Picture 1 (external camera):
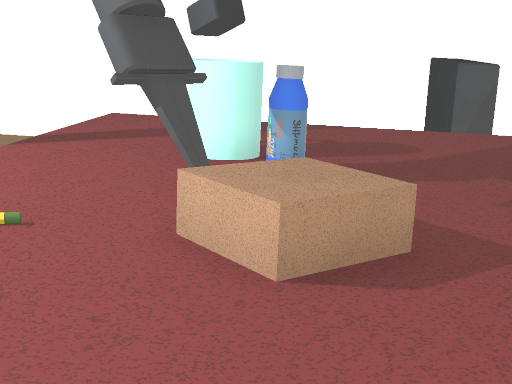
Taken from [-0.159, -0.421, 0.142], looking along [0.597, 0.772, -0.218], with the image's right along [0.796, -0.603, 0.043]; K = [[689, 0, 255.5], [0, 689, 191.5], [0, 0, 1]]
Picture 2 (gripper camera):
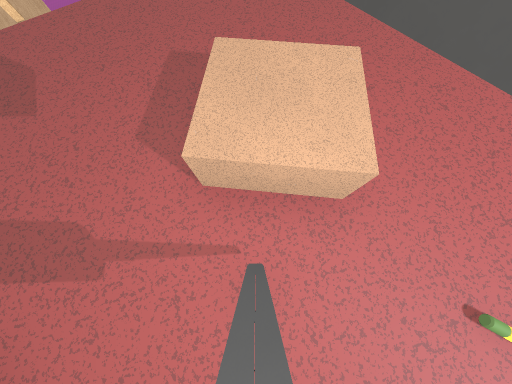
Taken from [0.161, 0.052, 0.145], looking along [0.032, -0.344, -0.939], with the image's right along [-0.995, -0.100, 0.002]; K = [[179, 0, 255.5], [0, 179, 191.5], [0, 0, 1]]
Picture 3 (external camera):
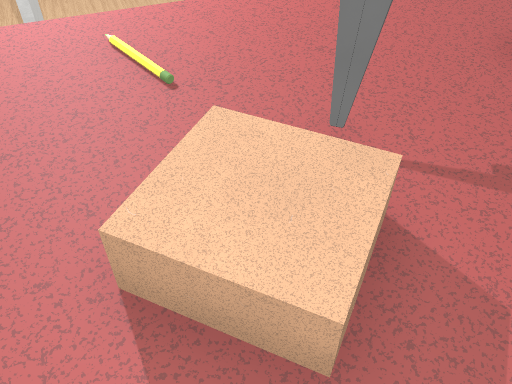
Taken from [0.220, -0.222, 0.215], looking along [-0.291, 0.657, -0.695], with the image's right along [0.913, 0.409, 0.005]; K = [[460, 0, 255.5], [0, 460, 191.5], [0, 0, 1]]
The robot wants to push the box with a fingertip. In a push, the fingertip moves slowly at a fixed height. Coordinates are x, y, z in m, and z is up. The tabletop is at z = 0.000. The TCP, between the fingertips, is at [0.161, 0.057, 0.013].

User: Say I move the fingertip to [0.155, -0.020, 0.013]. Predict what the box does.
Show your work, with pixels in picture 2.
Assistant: The push goes from [255, 265] to [271, 166].
In picture 2, it goes mostly up.
The center of mass is at [279, 118]. Projected to the push's height, it's at [277, 127].
The push's line passes through the center of mass.
Pushing up, through the center of mass, slides it with almost no turn.
Answer: It slides along with almost no turn.
